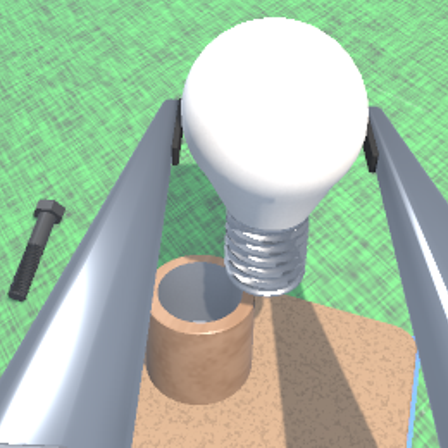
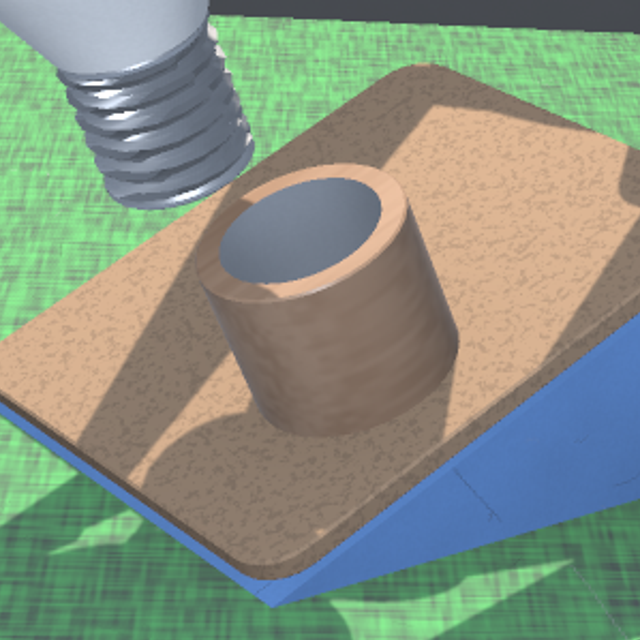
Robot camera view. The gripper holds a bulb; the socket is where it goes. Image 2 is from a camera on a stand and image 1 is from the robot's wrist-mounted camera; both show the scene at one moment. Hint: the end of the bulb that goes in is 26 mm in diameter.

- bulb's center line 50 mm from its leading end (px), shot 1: (272, 132)
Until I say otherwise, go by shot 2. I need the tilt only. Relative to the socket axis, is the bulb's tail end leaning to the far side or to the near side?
far side
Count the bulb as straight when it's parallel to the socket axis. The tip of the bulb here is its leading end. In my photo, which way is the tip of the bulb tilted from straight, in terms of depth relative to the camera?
Toward the camera
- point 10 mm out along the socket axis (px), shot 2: (278, 179)
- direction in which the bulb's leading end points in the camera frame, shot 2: [0.22, 0.75, 0.62]
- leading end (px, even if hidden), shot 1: (264, 268)
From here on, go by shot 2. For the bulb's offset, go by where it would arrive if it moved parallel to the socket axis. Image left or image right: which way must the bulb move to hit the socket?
Image right
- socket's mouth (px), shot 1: (200, 290)
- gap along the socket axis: 9.8 mm
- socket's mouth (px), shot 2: (300, 229)
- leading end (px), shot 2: (182, 168)
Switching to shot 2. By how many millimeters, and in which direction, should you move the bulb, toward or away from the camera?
15.2 mm toward the camera
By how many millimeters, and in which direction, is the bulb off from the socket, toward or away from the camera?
15.2 mm away from the camera
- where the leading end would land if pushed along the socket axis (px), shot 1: (262, 293)
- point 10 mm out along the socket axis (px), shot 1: (200, 265)
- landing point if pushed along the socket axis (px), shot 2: (203, 216)
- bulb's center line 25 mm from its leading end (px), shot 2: (129, 34)
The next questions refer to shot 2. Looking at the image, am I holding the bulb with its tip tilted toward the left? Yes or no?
Yes
